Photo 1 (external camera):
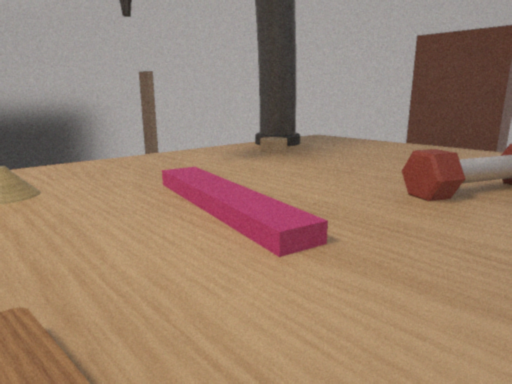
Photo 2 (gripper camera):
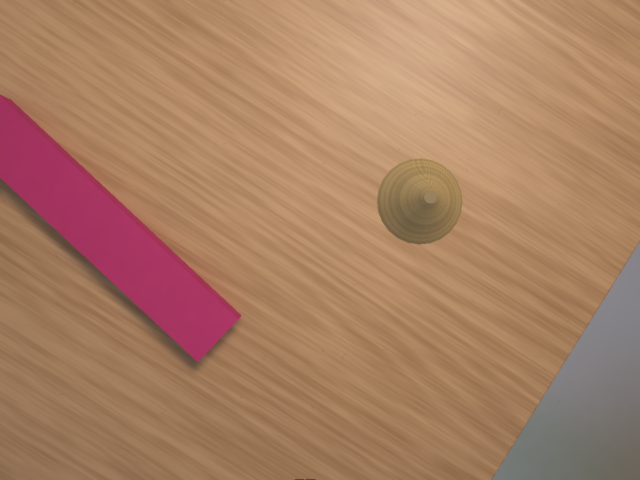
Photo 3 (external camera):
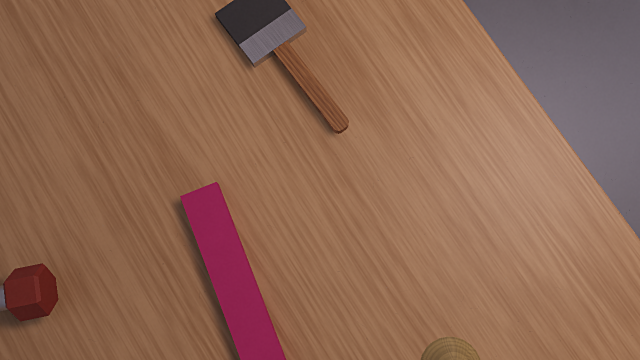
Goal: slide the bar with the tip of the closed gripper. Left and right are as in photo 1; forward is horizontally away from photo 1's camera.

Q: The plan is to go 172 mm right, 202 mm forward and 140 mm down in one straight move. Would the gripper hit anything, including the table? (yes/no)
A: no
